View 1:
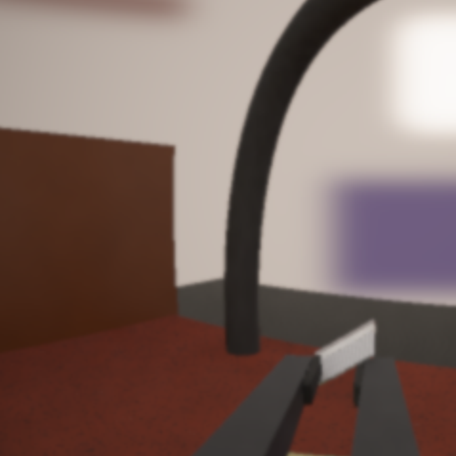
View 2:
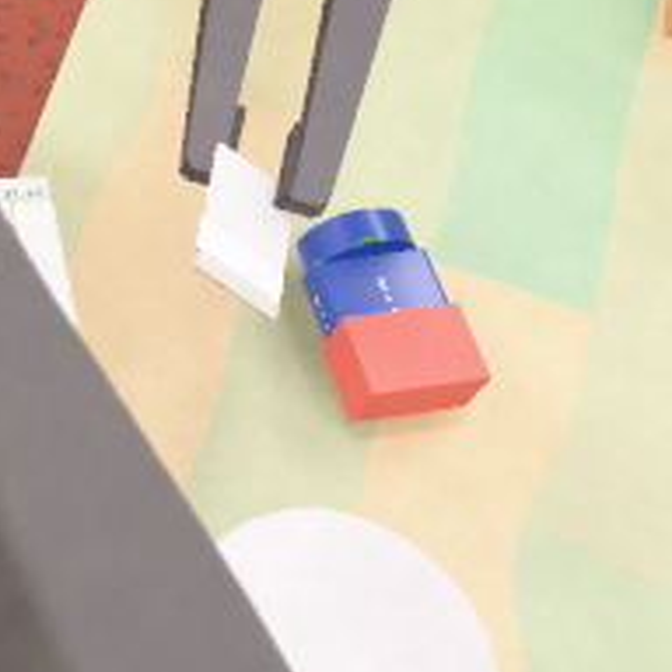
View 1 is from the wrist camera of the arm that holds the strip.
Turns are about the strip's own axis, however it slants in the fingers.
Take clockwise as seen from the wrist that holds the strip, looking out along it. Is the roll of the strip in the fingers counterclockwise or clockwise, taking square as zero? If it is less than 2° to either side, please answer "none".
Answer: Counterclockwise
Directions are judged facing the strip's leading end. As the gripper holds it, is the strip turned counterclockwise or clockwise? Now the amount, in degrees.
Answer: 32° clockwise
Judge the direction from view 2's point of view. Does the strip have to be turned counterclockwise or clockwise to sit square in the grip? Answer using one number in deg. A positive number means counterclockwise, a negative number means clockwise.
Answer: 32
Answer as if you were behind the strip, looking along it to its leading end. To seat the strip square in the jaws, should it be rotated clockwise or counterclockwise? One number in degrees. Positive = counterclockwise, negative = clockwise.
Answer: -32
